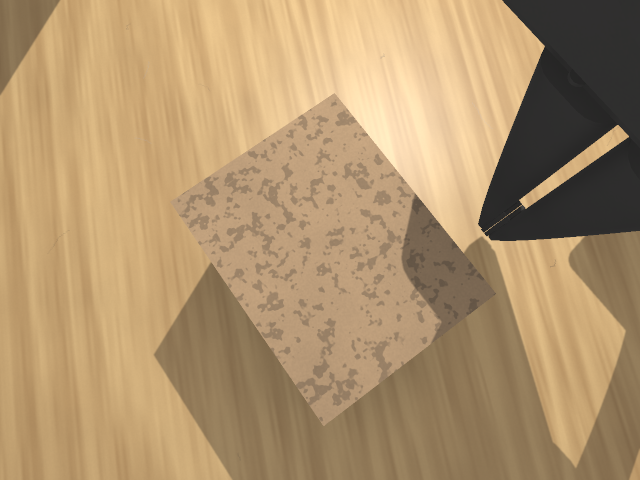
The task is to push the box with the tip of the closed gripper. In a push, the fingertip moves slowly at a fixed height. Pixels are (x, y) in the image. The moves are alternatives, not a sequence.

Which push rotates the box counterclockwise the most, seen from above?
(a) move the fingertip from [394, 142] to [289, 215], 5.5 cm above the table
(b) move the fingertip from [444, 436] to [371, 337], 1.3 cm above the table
(a)

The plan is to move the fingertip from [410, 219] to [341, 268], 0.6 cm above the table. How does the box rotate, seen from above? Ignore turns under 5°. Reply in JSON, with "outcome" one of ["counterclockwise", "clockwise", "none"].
{"outcome": "none"}

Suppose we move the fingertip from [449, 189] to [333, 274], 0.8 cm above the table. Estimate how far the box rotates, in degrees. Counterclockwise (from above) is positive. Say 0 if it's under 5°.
0

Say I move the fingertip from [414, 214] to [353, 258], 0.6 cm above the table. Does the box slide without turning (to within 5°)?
Yes.

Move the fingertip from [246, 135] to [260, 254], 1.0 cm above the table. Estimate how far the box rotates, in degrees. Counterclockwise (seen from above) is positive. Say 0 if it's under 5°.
20

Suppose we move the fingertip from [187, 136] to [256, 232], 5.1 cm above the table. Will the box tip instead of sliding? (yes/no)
no

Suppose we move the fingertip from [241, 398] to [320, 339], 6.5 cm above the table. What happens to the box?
It slides, and turns counterclockwise by about 10° (seen from above).
